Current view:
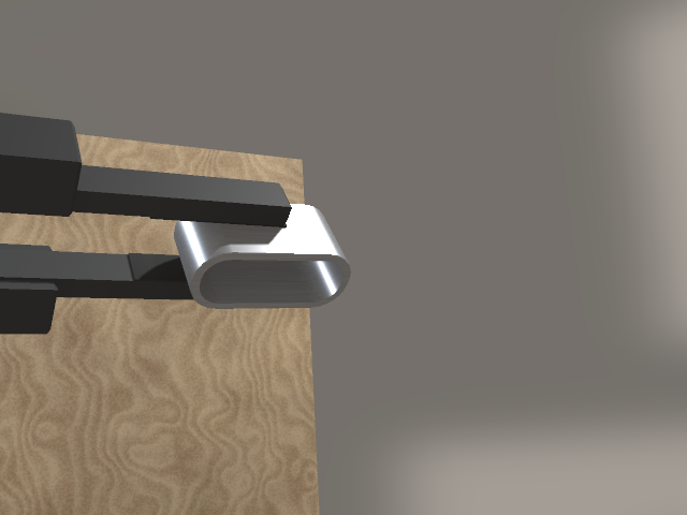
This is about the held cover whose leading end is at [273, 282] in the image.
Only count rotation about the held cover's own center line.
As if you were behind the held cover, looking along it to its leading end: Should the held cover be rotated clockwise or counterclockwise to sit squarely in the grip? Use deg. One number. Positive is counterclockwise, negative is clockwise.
2
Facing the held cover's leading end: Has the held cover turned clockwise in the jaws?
no
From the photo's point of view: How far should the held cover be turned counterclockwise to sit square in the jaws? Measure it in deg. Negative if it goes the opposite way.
-2
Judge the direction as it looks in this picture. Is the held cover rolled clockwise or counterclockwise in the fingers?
counterclockwise
